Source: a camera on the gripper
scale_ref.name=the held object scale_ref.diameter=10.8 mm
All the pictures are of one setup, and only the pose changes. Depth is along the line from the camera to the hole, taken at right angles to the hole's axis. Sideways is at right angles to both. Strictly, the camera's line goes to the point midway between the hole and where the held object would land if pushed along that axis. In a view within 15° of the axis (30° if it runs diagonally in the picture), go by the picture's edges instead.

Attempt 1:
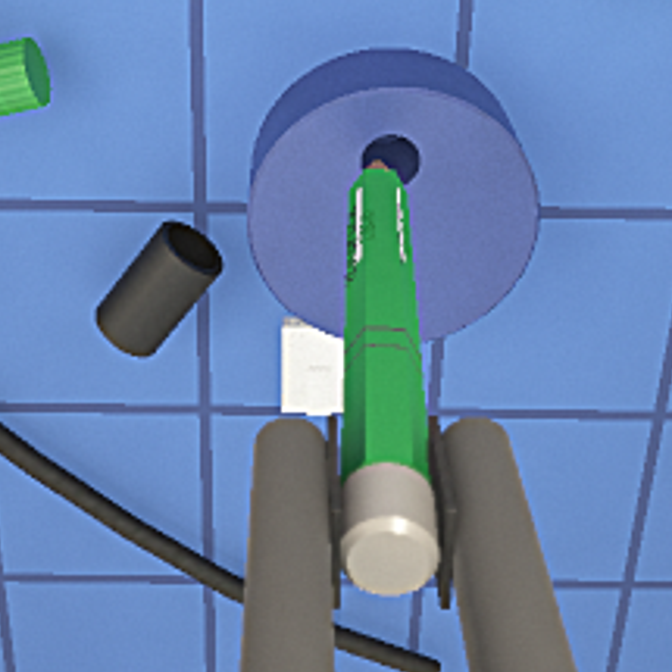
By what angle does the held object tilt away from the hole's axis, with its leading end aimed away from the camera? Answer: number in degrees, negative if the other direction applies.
1.8
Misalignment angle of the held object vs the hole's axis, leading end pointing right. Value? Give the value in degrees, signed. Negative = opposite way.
2.9

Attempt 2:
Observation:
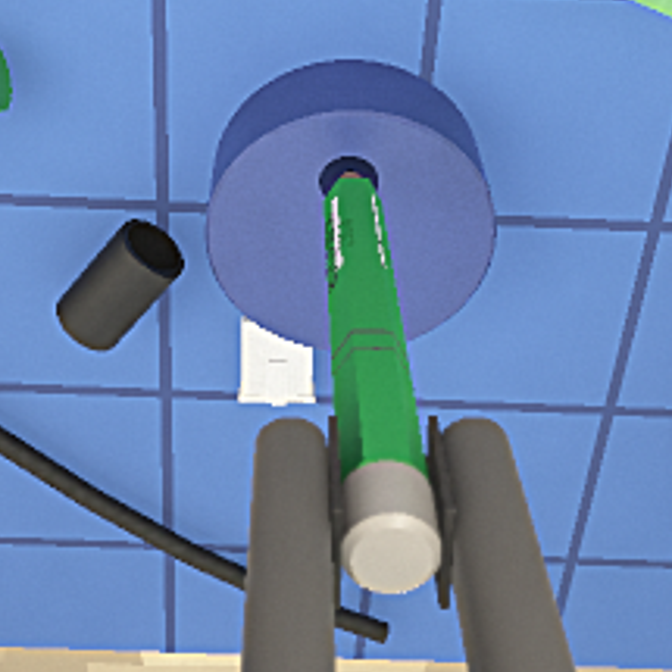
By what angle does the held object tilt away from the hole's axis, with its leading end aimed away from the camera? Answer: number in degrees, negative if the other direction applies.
8.1
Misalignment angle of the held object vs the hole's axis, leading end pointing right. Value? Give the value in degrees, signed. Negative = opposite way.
-0.9

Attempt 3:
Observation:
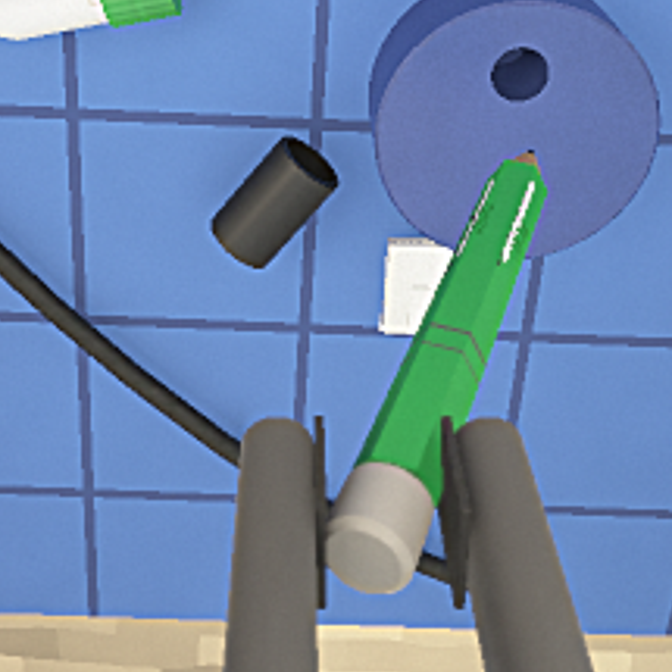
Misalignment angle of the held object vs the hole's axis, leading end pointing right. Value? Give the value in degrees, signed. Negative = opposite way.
18.7

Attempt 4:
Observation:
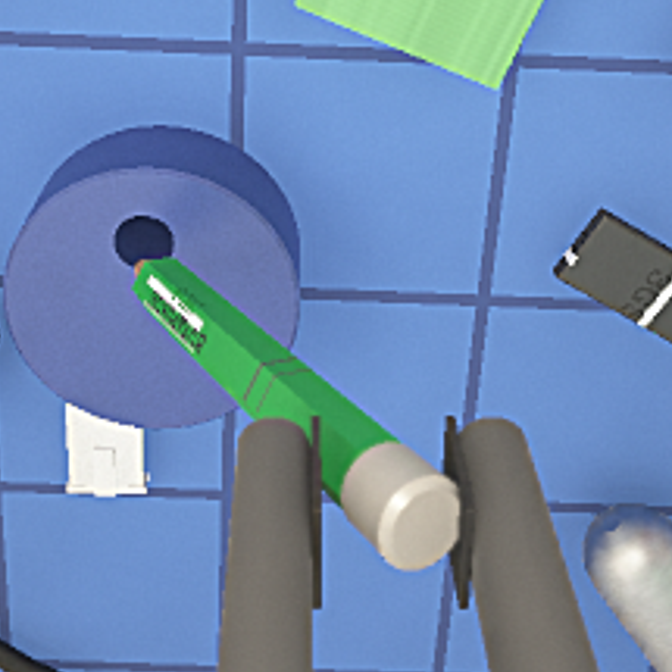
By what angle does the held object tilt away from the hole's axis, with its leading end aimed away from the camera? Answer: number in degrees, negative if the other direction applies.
18.1
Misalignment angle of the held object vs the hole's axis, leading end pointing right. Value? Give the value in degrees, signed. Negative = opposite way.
-20.7

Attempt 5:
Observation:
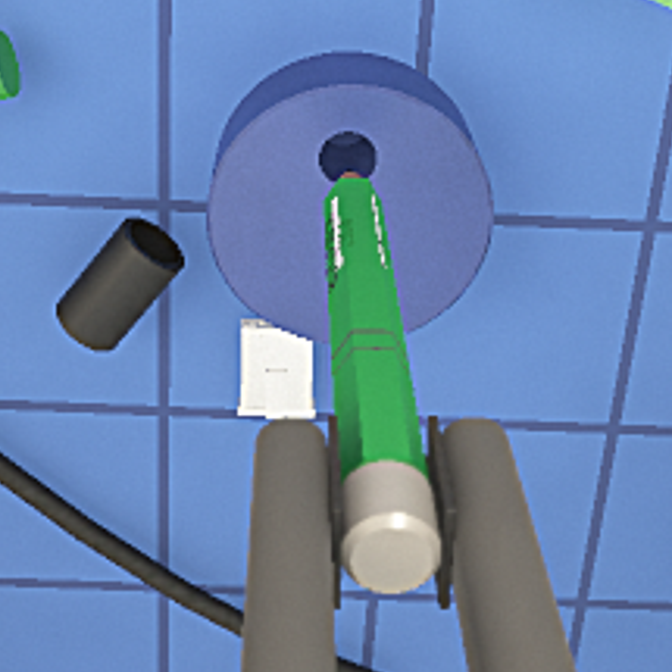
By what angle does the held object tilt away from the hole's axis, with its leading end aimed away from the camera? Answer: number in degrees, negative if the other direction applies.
0.0
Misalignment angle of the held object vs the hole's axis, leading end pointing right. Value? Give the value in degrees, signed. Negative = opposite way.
0.0

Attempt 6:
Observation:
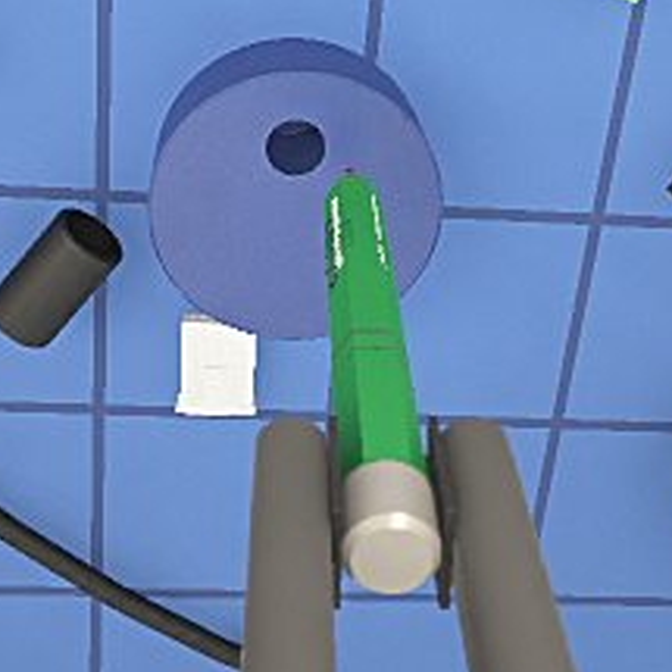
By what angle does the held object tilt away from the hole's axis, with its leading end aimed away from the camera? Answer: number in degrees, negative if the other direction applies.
0.9
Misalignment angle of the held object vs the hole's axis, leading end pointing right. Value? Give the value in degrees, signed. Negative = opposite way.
3.2

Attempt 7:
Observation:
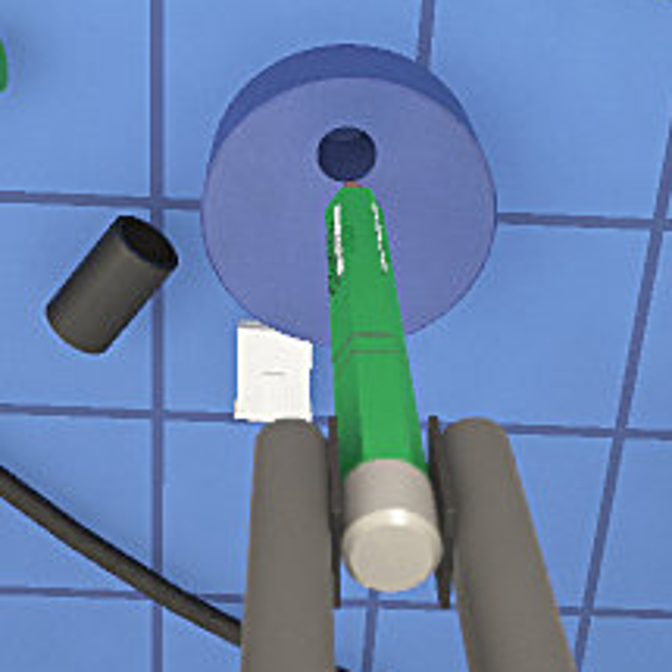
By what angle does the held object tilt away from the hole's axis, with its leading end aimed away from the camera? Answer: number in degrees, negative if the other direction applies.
1.4
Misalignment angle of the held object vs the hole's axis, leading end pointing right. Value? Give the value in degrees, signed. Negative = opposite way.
0.1

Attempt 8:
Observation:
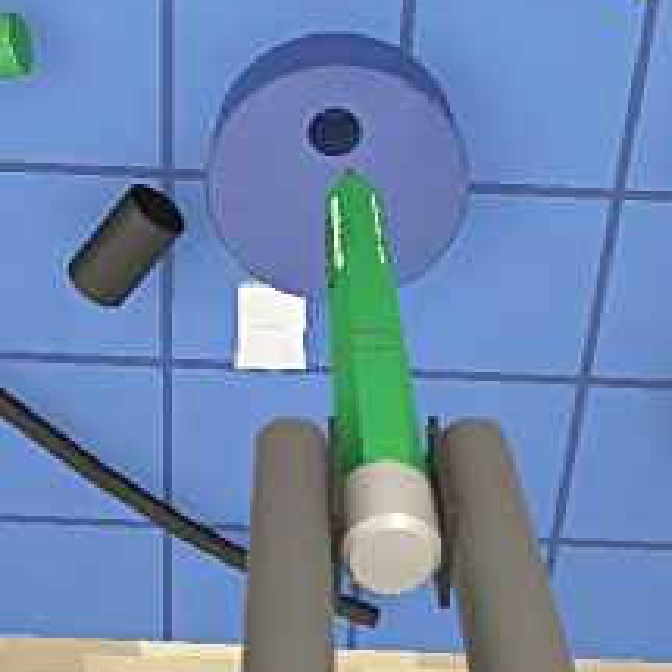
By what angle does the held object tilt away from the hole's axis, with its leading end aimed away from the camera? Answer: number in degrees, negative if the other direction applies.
2.1
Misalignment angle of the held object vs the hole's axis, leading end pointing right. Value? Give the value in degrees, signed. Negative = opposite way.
-0.6
